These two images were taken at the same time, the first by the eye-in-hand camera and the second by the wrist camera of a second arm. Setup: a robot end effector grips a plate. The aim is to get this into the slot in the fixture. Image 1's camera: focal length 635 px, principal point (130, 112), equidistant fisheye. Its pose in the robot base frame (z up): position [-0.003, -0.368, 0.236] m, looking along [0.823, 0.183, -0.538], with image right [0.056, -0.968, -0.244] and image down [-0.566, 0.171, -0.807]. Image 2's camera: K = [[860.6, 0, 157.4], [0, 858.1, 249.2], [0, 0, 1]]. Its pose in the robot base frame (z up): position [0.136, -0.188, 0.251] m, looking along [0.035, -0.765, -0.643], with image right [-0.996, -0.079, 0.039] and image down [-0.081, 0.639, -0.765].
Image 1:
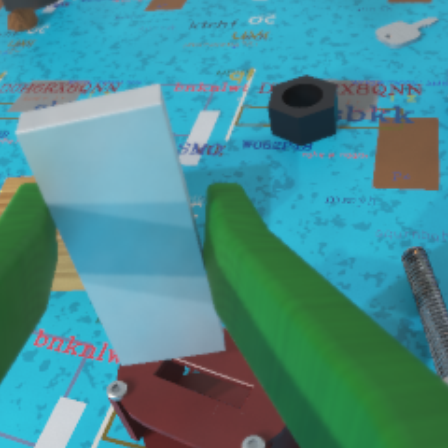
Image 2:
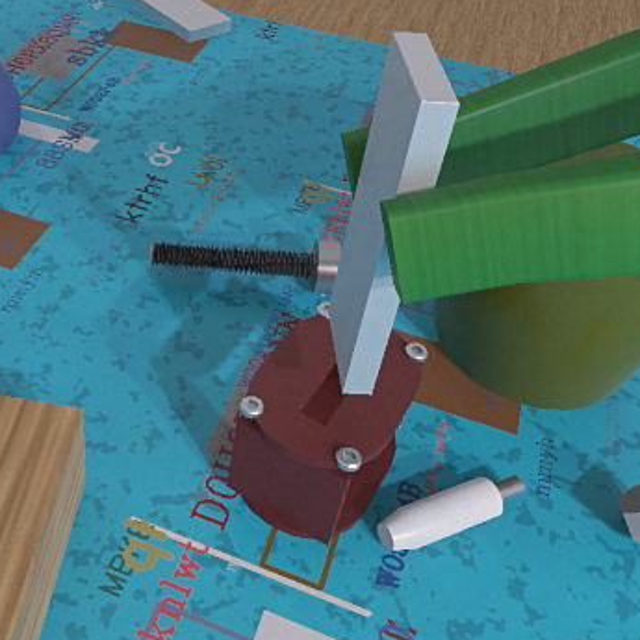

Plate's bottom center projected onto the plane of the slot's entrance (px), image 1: (185, 381)
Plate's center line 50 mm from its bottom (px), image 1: (125, 218)
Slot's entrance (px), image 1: (202, 380)
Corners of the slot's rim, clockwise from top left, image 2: (345, 346), (370, 358), (324, 424), (298, 410)
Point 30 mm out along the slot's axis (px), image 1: (182, 321)
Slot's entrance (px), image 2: (335, 383)

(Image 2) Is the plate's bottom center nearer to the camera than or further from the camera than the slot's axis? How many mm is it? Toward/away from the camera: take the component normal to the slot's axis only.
Nearer, 4.9 mm
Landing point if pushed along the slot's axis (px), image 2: (336, 398)
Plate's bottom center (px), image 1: (172, 348)
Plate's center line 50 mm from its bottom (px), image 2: (391, 188)
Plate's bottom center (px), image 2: (348, 351)

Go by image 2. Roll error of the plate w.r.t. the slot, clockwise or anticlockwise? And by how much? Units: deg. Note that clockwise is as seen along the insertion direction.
Anticlockwise, 33°
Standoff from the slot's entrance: 17.8 mm

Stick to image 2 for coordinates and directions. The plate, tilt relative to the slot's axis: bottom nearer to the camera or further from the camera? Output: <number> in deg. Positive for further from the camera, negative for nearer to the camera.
0
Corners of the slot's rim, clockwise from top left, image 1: (167, 355), (252, 386), (240, 407), (154, 374)
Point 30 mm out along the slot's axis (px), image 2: (356, 302)
